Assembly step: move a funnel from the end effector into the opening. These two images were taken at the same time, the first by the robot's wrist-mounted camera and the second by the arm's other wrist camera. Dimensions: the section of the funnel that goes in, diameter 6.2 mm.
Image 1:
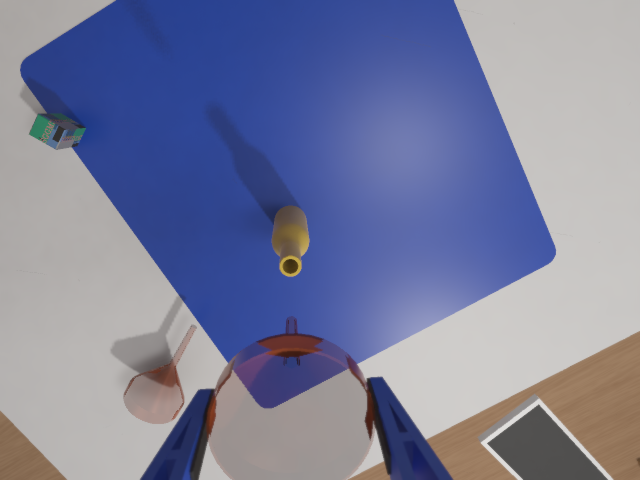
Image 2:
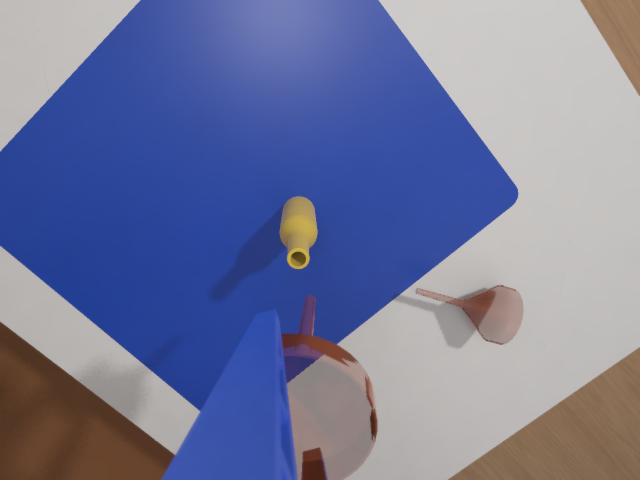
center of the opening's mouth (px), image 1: (290, 266)
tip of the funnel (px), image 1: (291, 321)
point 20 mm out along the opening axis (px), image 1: (290, 279)
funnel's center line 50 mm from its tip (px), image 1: (291, 376)
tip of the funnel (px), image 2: (310, 299)
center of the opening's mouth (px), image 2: (298, 259)
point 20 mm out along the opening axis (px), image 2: (298, 272)
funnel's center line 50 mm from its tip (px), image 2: (301, 365)
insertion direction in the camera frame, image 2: [-0.04, -0.31, 0.95]
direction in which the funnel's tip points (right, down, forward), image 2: [0.04, -0.33, 0.94]
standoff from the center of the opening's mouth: 5.67 cm
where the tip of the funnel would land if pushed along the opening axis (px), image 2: (308, 256)
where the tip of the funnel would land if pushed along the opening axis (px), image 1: (291, 276)
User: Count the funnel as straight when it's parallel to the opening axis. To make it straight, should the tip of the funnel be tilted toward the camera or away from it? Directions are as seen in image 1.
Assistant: The tip should be tilted 5° toward the camera.
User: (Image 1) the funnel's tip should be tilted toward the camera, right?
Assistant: yes
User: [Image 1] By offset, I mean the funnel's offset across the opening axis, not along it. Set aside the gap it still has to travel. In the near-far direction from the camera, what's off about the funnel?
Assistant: It's too far from the camera.
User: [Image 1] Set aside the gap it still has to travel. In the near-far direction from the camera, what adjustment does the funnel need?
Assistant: Move it nearer the camera.
